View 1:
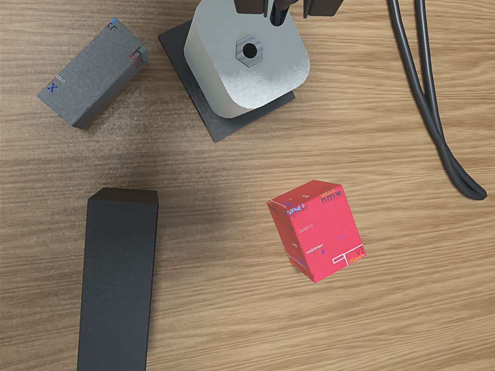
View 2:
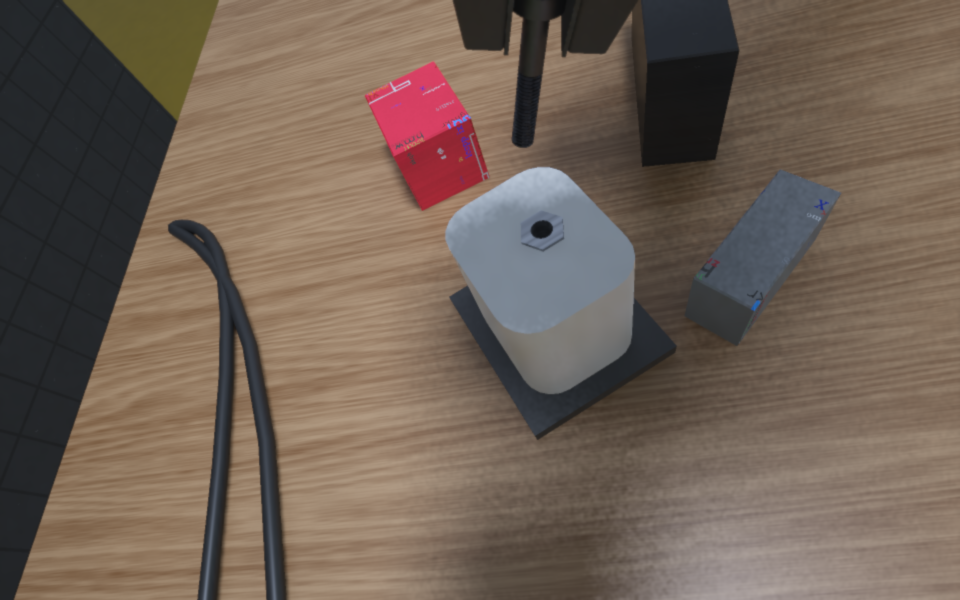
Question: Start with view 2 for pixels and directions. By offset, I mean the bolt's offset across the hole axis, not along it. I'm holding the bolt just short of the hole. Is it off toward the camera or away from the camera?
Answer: It's off toward the camera.
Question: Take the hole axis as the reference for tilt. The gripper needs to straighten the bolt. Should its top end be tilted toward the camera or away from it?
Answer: toward
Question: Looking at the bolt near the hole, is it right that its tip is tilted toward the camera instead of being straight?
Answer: Yes
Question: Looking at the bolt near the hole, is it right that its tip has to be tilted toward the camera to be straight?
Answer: No
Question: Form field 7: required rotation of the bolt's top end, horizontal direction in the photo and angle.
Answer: Left, 15°
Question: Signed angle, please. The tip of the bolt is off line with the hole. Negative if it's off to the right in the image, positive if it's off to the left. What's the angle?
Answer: 15°
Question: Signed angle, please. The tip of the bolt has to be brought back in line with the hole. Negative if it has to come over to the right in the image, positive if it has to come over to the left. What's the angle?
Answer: -15°
